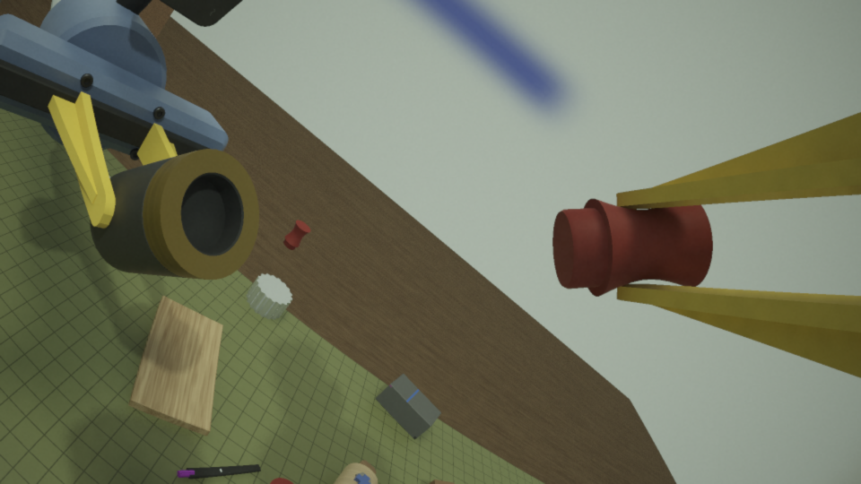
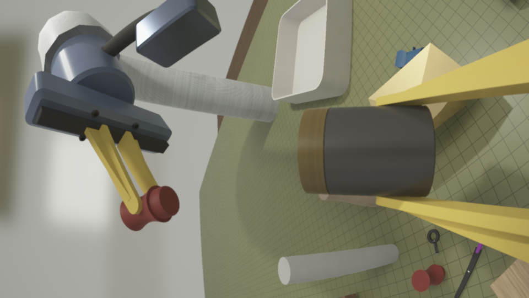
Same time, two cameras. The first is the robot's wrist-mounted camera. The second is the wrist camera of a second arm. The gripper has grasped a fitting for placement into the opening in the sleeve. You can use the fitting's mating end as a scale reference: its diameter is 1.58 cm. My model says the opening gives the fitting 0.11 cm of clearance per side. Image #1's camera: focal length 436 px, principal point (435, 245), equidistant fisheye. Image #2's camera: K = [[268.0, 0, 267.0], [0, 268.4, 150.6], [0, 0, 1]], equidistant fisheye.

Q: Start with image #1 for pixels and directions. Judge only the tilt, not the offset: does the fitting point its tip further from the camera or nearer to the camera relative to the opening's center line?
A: nearer
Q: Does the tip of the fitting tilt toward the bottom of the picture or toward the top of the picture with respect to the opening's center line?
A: down
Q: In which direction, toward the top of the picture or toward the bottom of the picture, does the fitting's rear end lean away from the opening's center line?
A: up
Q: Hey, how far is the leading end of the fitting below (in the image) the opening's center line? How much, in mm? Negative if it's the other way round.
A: +9.1
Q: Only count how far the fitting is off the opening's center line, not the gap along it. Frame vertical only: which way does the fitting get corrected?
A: Toward the top
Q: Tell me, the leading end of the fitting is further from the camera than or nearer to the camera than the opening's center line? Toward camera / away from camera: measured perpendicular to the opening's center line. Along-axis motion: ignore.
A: further
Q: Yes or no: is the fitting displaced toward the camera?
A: No
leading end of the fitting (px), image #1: (562, 249)
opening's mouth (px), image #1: (214, 214)
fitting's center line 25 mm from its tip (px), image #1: (671, 243)
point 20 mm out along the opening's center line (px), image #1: (276, 209)
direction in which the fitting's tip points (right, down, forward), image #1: [-1.00, 0.05, 0.01]
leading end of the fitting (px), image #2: (169, 200)
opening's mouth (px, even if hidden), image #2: (310, 151)
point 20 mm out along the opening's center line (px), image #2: (258, 151)
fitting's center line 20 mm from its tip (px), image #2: (143, 210)
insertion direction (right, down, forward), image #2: [0.91, 0.00, -0.40]
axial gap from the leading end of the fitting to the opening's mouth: 70.9 mm
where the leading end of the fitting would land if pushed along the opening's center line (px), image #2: (312, 216)
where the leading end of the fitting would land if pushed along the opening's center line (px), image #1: (281, 249)
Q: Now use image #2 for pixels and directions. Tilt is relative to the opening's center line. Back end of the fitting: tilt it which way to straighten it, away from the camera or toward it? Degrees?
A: Away from the camera, 4°
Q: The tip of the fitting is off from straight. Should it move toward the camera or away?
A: toward
